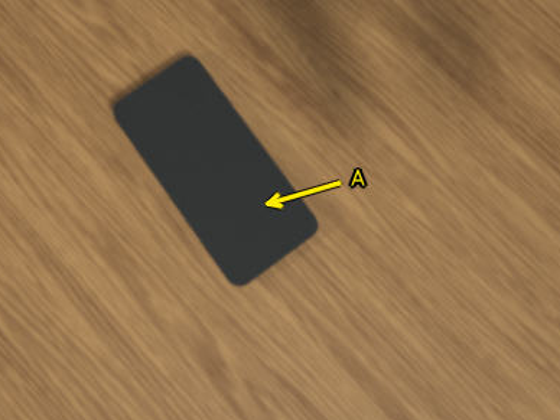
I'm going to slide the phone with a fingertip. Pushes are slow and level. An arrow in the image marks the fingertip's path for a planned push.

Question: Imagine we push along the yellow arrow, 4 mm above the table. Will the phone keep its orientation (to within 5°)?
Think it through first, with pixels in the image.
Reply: The push goes from (339, 183) to (268, 203).
In the image, it goes mostly left.
The center of mass is at (213, 167).
The push's line passes below the center of mass.
Pushing left, below the center of mass, turns it clockwise.
Answer: No
